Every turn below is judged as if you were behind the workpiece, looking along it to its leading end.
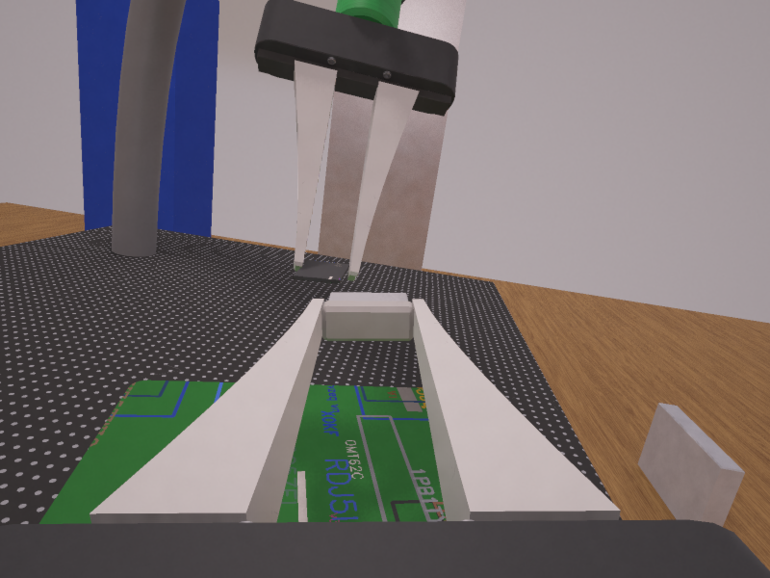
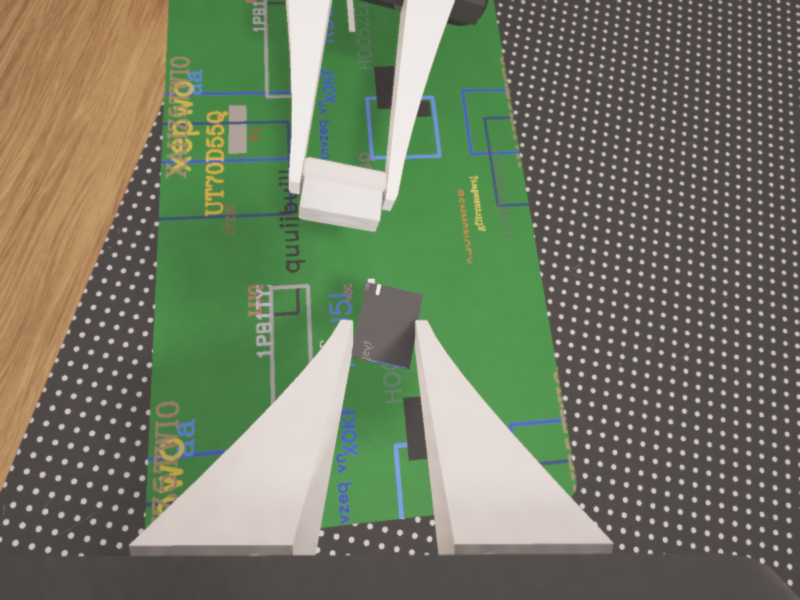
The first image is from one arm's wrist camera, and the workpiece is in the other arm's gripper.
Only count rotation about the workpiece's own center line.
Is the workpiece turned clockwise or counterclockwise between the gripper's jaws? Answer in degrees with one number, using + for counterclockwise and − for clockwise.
-8
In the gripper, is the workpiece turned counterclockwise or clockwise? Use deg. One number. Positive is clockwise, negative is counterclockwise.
+8
